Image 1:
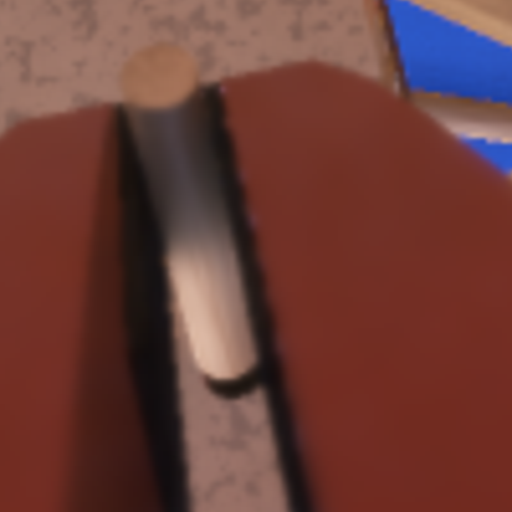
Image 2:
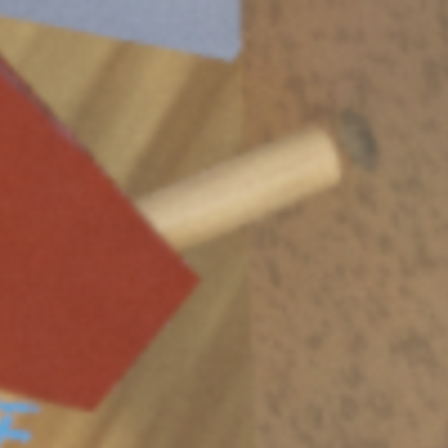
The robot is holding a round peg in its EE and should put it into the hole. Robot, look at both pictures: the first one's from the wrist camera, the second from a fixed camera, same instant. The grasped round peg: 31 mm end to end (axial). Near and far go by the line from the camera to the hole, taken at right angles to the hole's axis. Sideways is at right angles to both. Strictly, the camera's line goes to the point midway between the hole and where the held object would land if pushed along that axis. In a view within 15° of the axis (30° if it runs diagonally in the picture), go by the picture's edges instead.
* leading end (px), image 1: x=226, y=350
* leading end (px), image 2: x=324, y=155
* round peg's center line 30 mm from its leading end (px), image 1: x=162, y=91
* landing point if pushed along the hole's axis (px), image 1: x=235, y=367
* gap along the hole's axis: 3 mm
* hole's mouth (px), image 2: x=359, y=139
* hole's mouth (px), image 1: x=234, y=368
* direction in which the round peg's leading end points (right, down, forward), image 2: [0.88, -0.43, 0.22]
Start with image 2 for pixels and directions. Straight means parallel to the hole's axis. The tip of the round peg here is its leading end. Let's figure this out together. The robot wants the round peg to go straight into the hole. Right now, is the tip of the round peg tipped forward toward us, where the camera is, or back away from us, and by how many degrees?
Forward toward us, 6 degrees.
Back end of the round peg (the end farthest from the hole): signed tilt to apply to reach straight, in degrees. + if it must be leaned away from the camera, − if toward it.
-6°
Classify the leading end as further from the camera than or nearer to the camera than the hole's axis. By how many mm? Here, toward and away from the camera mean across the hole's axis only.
0 mm
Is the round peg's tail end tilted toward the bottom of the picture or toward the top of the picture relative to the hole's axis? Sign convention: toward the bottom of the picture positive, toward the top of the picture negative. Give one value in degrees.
-2
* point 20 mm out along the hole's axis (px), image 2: x=118, y=253
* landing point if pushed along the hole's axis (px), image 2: x=358, y=139
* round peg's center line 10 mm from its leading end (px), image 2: x=196, y=209
